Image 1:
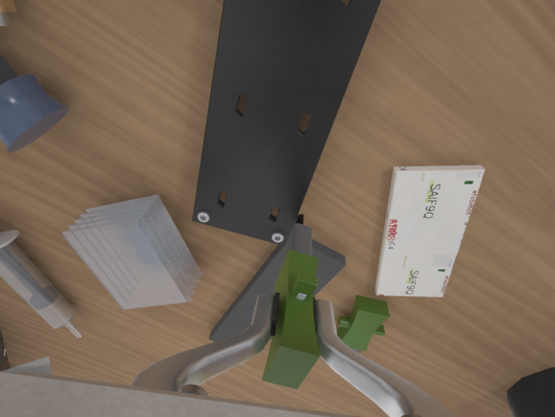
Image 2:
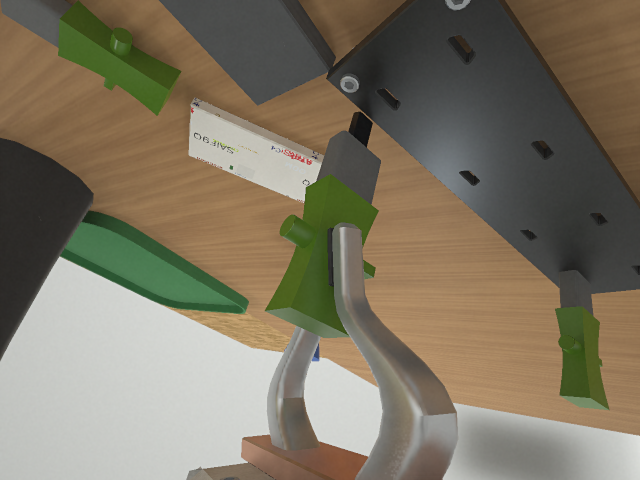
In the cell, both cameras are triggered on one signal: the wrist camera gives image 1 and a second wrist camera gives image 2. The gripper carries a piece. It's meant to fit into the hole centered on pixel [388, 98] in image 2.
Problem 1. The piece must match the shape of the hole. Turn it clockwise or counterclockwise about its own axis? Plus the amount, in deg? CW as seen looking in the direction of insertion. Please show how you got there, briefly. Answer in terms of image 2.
Across its tip, its midline runs from [356, 110] to [372, 125]
Matched to the hole, that would run from [356, 111] to [372, 125]
So it's rolled about 1° clockwise
Answer: Counterclockwise, 1°
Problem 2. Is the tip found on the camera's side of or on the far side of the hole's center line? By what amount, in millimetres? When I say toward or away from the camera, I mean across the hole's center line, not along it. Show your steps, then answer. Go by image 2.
Image 2: tip at [364, 118], hole at [388, 98]
Image 1: tip at [298, 219], hole at [274, 214]
Let g be the gap along the axis, d the offset away from image 2's camera, and s the offset to the right in image 2
s ≈ -6.1 mm
In image 2 it looks 7.6 mm out along the axis: 0.65 g + 0.76 d + 0.03 s = 7.6
In image 1 it looks 0.5 mm out along the axis: 0.59 g - 0.39 d - 0.71 s = 0.5
Solving: g = 0.2 mm, d = 10.1 mm
Answer: Far side, 10.1 mm
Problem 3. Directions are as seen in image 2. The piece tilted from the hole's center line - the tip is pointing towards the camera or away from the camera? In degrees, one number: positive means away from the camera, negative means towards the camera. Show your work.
If it were straight, the piece would be seen about 44° from end-on
It's seen about 44° from end-on
Its rear end leans 44 - 44 = 0°
Answer: 0
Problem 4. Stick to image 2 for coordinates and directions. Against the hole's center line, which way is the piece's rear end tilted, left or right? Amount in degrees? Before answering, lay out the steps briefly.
Tip at [364, 118]
50 mm back along its center line: [329, 248]
If it were straight, that would be at [329, 248]
The difference has a component of 0.0 px right
At about 3.68 px/mm, that's 0.0 / 3.68 = 0.0 mm
Its rear end leans asin(0.0 / 50) = 0° that way
Answer: 0°
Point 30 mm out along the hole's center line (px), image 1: [266, 258]
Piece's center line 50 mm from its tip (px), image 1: [293, 307]
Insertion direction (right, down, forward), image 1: [0.09, -0.56, 0.82]
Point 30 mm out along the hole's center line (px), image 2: [371, 173]
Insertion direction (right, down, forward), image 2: [0.24, -0.85, 0.47]
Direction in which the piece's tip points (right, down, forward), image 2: [0.24, -0.85, 0.47]
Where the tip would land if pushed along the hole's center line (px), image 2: [364, 118]
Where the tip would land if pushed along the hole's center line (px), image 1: [298, 219]
